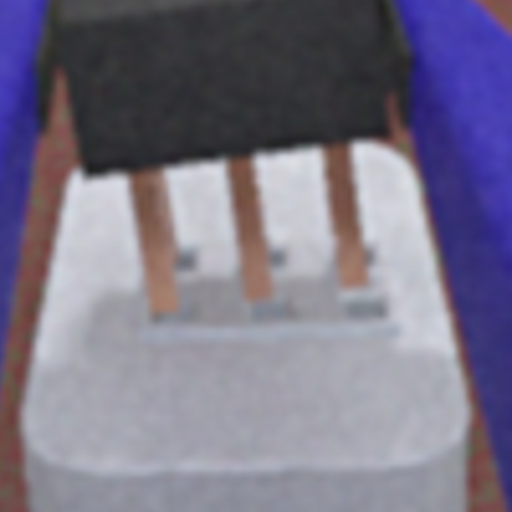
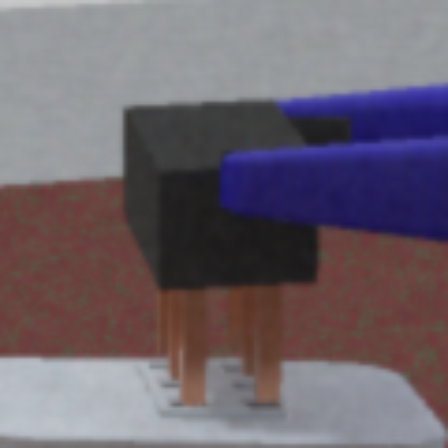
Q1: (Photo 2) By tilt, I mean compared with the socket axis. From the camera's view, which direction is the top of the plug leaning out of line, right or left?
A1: Left

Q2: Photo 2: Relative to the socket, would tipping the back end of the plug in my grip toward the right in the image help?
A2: Yes

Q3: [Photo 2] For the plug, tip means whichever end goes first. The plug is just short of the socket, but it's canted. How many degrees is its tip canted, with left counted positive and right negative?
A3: -2°

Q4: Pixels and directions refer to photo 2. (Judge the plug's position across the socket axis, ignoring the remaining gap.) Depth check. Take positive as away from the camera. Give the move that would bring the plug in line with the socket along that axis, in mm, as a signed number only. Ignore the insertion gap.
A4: +1.2

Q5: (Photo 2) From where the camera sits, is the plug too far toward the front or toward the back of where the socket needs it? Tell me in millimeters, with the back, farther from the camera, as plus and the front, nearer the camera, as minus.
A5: -1.2 mm

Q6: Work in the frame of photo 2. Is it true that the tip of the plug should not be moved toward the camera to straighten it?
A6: No

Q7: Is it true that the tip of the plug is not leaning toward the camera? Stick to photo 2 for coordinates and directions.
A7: Yes

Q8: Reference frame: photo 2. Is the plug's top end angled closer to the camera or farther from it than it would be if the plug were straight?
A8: It's angled closer to the camera.
